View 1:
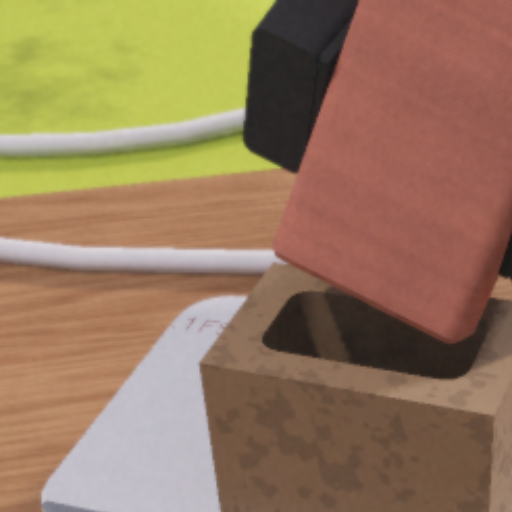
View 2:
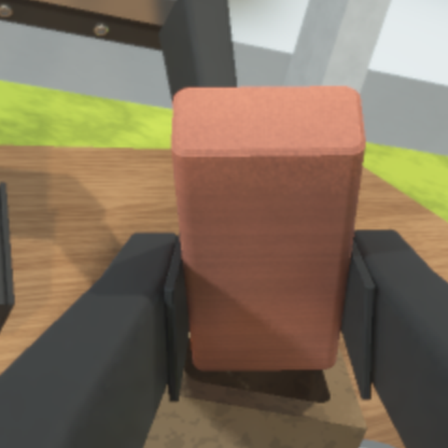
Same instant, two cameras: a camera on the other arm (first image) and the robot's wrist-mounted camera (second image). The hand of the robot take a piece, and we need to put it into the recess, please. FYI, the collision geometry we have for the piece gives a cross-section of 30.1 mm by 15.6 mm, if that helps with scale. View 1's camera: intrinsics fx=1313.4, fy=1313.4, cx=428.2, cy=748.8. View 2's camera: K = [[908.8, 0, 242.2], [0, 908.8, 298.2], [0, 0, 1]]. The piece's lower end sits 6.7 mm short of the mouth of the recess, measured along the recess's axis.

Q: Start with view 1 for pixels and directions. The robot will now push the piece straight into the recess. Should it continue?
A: Not yet. Swing the piece's top 24° left and 19° toward the camera, pivoting on its tip. Shift the piece 0.9 mm away from the camera. Then slide it straight in.
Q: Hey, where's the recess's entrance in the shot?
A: x=376, y=333
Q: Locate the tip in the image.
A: x=373, y=296
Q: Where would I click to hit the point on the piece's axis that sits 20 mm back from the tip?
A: x=427, y=159
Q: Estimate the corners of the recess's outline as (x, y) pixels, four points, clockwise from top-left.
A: x=296, y=287, x=494, y=320, x=463, y=383, x=254, y=347
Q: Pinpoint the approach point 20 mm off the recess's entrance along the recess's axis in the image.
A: x=372, y=205
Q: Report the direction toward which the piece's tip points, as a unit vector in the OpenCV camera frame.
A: [-0.40, 0.80, 0.45]
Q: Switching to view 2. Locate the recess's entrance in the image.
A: x=256, y=369
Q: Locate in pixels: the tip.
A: x=264, y=341
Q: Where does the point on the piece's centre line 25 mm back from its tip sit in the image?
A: x=265, y=269
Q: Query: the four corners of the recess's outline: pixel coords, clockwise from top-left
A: x=182, y=333, x=319, y=359, x=333, y=405, x=185, y=379
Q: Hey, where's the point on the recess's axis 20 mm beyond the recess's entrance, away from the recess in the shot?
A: x=282, y=289
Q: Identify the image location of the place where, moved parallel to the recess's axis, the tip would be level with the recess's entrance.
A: x=255, y=366
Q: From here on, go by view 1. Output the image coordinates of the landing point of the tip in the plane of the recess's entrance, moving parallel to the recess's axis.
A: x=374, y=336
